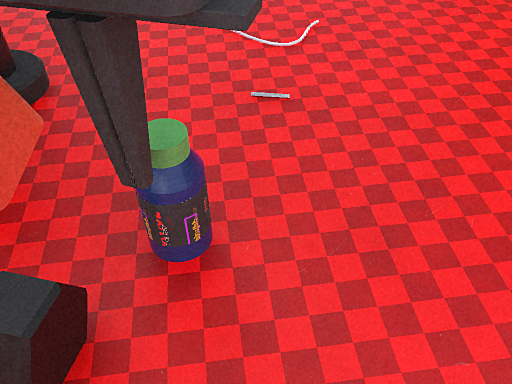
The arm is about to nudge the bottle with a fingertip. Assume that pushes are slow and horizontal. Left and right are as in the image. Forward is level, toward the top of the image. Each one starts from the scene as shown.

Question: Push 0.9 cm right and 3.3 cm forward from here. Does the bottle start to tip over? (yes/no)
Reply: yes

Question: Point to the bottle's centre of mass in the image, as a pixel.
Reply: (173, 196)

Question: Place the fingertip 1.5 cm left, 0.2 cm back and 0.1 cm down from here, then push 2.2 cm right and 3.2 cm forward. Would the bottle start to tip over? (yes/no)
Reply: yes

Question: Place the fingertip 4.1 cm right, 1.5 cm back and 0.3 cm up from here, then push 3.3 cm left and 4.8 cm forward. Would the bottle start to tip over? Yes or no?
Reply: Yes

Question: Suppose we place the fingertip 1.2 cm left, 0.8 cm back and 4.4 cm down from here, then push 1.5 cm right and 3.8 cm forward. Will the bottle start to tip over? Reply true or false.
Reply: false
